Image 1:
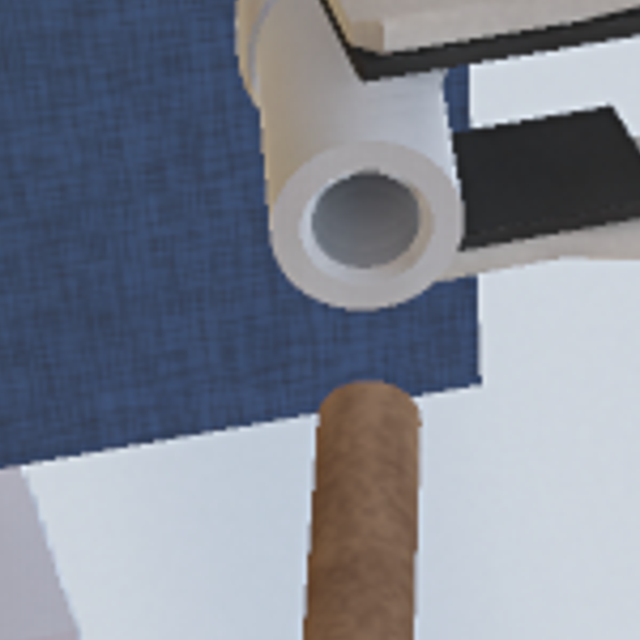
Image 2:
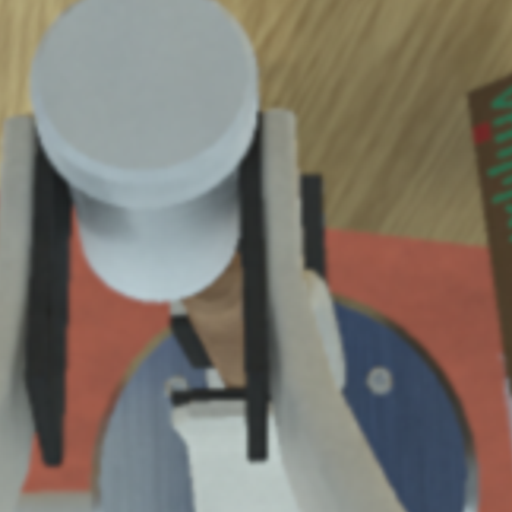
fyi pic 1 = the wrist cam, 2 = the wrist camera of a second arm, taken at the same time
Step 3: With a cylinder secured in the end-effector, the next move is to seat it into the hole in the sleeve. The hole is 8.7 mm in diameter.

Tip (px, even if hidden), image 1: [369, 409]
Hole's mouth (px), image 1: [367, 227]
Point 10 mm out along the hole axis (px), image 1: [376, 305]
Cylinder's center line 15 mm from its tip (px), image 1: [362, 555]
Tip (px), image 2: [210, 275]
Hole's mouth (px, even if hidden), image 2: [159, 226]
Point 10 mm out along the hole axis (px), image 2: [163, 263]
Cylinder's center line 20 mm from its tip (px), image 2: [227, 318]
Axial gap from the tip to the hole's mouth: 16.5 mm
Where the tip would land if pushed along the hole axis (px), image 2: [207, 214]
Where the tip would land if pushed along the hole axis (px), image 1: [354, 279]

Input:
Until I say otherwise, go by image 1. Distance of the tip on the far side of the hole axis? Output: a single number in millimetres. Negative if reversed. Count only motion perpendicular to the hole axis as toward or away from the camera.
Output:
4.6

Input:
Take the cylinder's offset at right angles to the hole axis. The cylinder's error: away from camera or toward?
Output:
Away from the camera.

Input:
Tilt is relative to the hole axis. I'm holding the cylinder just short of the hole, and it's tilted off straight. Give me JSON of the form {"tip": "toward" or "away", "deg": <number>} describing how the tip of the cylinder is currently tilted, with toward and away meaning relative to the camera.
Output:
{"tip": "toward", "deg": 5}

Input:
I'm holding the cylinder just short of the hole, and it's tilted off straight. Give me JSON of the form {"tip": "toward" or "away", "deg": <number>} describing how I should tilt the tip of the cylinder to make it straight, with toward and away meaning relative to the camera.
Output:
{"tip": "away", "deg": 5}

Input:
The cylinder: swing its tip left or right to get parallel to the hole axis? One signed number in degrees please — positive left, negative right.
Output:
7

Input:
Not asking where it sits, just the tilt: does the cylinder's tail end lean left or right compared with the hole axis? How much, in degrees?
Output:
7° left
